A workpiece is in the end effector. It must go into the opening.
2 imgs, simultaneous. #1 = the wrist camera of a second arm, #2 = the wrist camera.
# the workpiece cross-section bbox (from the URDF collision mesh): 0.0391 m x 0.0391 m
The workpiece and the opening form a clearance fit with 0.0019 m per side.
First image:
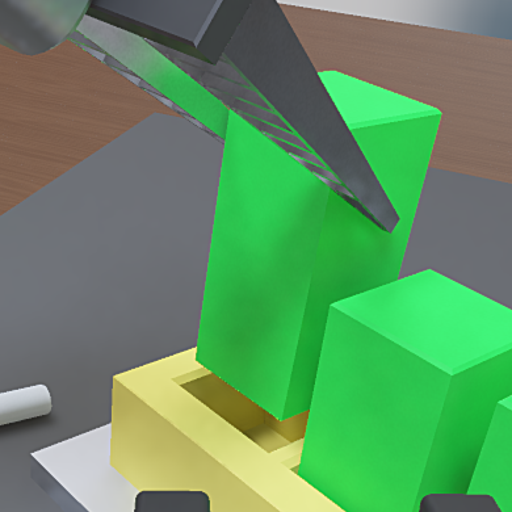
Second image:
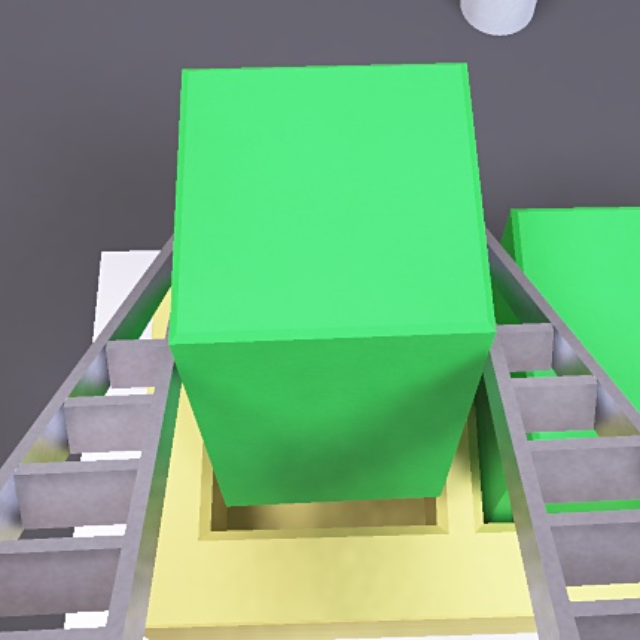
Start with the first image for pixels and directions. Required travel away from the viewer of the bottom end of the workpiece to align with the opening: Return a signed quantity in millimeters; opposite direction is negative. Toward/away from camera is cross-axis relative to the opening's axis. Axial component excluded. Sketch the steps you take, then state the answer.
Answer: The first image: tip at (281, 375), opening at (272, 392)
The second image: tip at (331, 397), opening at (323, 411)
Let g be the gap along the axis, d the offset away from the first image's camera, and s the offset to the right in the first image
s ≈ 1.7 mm
In the first image it looks 5.6 mm out along the axis: 0.84 g + 0.54 d = 5.6
In the second image it looks 1.6 mm across the axis (right is positive): -0.62 d + 0.78 s = 1.6
Solving: g = 7.0 mm, d = -0.4 mm
Answer: 0.4

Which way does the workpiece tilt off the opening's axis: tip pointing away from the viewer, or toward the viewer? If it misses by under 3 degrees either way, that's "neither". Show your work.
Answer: If it were straight, the workpiece would be seen about 58° from end-on
It's seen about 60° from end-on
Its rear end leans 60 - 58 = 2° away from the viewer, so its tip points toward the viewer
Answer: neither

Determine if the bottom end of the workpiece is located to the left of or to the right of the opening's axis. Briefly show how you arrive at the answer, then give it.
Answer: Tip at (281, 375), opening at (272, 392)
Gap along the axis ≈ 7.0 mm
Pushed straight in, it lands at (278, 393)
Its miss has a component of 5.4 px to the right
Scale that way ≈ 3.14 px/mm
Offset = 5.4 / 3.14 = 1.7 mm
Answer: Right

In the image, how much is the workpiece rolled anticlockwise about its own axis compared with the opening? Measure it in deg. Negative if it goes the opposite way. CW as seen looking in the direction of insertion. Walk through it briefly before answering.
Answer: Across its tip, its midline runs from (241, 348) to (323, 403)
Matched to the opening, that would run from (242, 348) to (323, 403)
So it's rolled about 1° anticlockwise
Answer: 1

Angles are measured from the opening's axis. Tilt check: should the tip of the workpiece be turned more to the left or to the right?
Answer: right

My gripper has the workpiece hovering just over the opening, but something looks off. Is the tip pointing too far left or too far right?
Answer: Too far left.

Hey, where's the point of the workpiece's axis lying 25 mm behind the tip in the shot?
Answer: (295, 304)

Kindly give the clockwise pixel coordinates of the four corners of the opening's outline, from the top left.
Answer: (179, 380), (276, 344), (367, 404), (269, 448)

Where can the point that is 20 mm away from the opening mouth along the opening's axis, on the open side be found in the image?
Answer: (281, 338)

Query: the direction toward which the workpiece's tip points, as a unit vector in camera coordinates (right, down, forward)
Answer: [-0.10, 0.81, 0.57]

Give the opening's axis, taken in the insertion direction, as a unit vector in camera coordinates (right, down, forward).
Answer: [-0.07, 0.81, 0.59]

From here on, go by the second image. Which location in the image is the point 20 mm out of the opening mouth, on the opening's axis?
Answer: (321, 383)

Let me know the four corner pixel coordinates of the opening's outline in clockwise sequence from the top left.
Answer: (218, 309), (426, 305), (438, 523), (209, 529)

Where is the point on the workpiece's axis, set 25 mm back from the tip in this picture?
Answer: (330, 353)

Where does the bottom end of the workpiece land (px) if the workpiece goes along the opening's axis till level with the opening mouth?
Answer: (331, 407)

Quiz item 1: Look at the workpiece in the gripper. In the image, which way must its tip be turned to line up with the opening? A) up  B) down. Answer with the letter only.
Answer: A

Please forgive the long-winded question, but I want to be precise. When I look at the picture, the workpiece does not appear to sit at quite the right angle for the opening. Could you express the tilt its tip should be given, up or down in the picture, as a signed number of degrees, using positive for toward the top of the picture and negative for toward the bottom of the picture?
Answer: +2°
